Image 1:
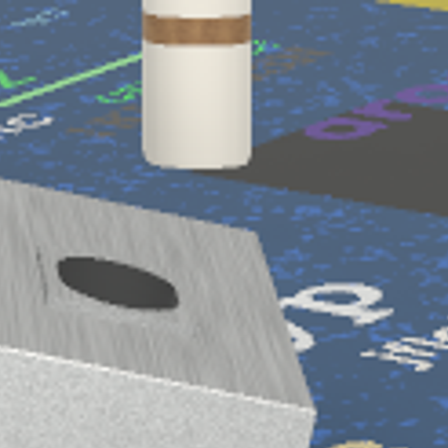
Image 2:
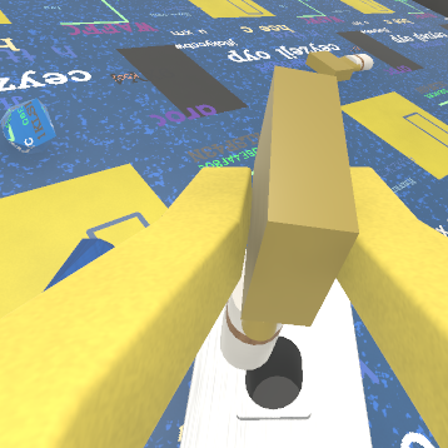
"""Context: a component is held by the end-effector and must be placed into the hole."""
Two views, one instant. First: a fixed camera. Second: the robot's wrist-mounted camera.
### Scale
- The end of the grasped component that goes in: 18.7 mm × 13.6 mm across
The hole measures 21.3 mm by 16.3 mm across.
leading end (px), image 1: (196, 159)
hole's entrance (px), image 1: (117, 283)
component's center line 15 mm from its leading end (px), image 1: (196, 42)
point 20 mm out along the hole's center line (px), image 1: (150, 137)
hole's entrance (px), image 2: (274, 369)
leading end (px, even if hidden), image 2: (246, 334)
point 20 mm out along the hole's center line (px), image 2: (271, 329)
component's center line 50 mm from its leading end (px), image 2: (283, 215)
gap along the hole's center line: 18.3 mm
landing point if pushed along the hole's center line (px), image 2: (251, 370)
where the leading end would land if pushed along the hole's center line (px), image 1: (166, 293)
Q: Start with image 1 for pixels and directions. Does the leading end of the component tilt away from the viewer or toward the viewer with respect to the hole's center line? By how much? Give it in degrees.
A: toward, 6.0 deg
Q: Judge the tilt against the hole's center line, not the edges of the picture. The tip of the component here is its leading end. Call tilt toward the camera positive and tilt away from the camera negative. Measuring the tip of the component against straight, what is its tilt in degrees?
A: +6.0°
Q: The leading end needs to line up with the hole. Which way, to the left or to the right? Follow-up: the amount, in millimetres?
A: left, 6.5 mm
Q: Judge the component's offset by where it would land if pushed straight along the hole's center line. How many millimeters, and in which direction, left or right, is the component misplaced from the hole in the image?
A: 6.5 mm, right
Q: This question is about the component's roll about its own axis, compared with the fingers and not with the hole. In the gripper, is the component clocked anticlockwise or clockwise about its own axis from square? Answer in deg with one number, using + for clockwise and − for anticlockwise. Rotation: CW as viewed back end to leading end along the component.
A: 0.7
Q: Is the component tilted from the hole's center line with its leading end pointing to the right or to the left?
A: right
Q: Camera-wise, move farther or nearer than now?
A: Nearer
